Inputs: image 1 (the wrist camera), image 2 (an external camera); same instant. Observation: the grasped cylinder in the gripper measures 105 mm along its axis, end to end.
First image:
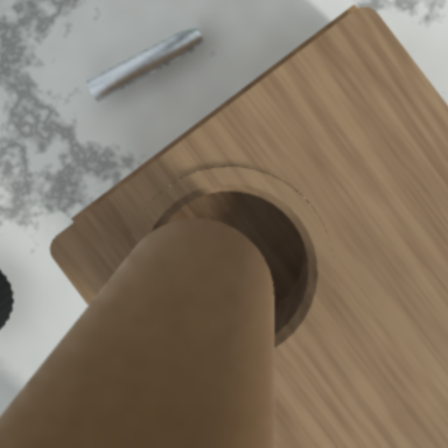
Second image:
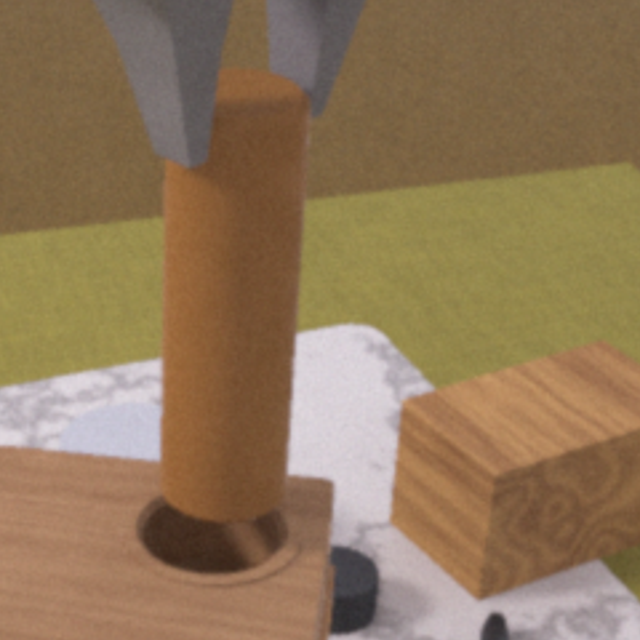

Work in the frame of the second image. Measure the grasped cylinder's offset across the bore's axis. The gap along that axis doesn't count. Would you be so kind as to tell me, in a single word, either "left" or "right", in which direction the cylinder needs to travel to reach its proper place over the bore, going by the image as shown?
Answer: left
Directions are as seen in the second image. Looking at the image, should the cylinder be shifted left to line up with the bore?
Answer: Yes
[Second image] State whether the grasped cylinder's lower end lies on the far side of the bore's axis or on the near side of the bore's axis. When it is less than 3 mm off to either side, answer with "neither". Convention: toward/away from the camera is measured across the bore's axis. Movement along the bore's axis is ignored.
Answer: Far side
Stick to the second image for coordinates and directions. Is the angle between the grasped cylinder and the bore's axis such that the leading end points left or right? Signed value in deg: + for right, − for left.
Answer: 0
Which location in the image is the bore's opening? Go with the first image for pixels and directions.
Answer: (229, 272)
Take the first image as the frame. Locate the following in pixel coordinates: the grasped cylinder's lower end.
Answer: (196, 293)
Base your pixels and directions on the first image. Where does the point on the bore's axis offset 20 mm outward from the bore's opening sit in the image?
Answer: (223, 300)
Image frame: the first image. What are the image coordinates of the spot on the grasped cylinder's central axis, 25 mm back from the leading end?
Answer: (181, 336)
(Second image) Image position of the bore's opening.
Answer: (211, 528)
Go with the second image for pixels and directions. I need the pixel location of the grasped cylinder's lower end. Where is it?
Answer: (222, 490)
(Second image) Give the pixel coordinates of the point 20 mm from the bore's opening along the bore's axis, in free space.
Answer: (213, 461)
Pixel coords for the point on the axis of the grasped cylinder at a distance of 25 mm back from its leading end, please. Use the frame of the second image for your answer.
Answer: (226, 405)
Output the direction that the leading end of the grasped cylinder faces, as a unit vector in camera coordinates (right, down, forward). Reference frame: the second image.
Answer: [0.02, 0.84, 0.54]
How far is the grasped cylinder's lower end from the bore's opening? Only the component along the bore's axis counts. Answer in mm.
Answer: 7.1 mm
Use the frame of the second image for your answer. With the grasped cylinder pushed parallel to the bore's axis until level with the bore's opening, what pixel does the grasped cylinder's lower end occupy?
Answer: (221, 514)
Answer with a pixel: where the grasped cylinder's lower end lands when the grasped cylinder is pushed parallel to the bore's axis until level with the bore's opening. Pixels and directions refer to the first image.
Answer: (200, 283)
